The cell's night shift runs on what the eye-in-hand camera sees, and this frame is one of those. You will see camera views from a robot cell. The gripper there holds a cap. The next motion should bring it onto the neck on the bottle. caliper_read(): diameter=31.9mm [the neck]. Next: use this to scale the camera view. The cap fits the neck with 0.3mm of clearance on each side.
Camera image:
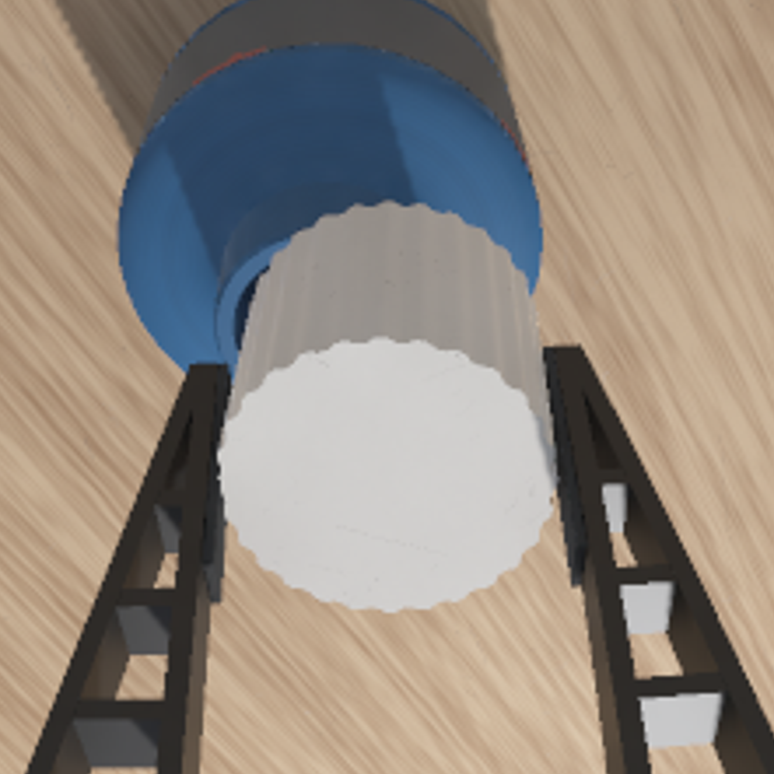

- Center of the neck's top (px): (326, 330)
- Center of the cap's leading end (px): (393, 333)
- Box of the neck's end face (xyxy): [217, 234, 435, 418]
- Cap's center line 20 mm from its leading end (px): (389, 422)
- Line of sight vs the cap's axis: 31°
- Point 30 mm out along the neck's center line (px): (320, 462)
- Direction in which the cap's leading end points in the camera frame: [0.11, -0.50, 0.86]
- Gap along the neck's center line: 1.62 cm
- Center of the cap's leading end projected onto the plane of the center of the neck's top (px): (390, 268)
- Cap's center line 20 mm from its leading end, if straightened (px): (396, 428)
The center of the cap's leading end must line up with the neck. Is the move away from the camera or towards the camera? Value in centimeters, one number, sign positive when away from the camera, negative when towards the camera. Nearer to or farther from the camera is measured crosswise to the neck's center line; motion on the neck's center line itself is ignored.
1.00
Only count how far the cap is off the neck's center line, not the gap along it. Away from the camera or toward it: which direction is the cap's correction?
Away from the camera.
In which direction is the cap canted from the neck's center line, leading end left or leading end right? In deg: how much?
2° right
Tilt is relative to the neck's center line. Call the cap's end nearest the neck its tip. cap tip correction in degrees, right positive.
-2
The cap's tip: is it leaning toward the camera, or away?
away
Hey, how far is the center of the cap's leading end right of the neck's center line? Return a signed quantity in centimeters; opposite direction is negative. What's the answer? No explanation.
0.89
